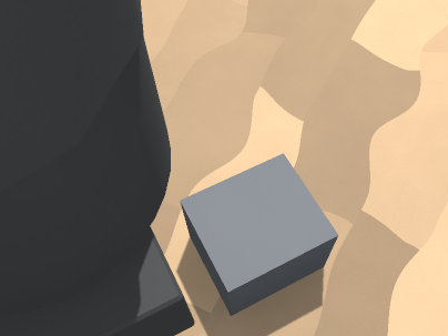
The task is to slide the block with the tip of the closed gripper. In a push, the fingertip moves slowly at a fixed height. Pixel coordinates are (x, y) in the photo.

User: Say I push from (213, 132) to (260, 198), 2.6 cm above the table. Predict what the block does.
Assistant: It slides, and turns clockwise by about 10° (seen from above).
